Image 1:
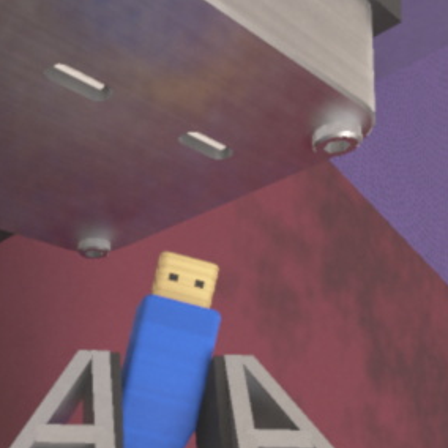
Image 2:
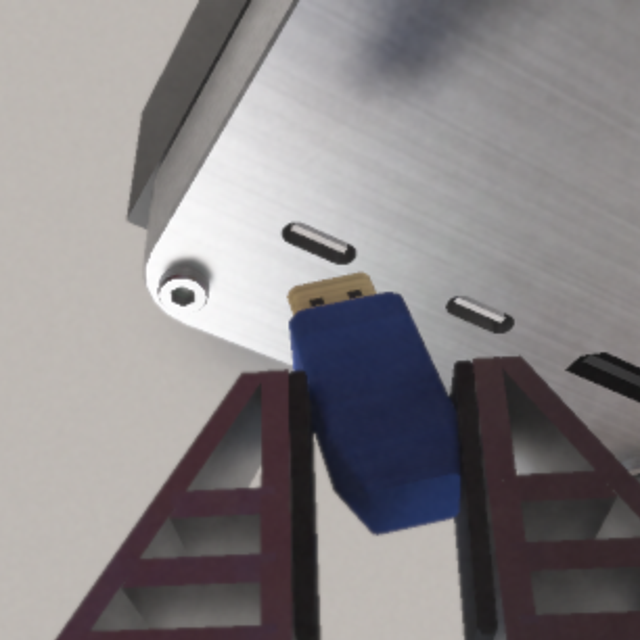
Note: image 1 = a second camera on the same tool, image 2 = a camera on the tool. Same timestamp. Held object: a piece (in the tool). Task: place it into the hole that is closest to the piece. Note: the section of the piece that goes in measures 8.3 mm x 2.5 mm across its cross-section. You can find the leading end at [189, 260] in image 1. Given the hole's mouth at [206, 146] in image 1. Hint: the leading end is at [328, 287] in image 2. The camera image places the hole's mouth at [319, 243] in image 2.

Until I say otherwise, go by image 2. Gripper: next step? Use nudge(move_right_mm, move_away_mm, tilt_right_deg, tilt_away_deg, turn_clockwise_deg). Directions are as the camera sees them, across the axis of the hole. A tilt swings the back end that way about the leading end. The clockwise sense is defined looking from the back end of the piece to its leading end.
nudge(-0.8, 5.6, -13, 4, 34)

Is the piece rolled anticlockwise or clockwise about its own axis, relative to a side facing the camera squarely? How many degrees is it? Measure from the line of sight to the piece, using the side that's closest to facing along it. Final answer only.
clockwise, 13.8 degrees

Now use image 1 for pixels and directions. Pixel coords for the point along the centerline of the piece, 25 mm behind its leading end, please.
[148, 436]

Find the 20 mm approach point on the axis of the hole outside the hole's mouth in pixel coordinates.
[207, 293]

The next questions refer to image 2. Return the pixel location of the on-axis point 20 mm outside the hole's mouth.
[322, 377]

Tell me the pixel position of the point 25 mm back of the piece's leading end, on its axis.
[400, 469]

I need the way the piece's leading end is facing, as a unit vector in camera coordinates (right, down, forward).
[-0.19, -0.72, 0.66]

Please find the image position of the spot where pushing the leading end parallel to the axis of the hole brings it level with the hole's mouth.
[325, 200]

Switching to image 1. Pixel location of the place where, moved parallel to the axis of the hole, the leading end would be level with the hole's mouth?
[189, 166]
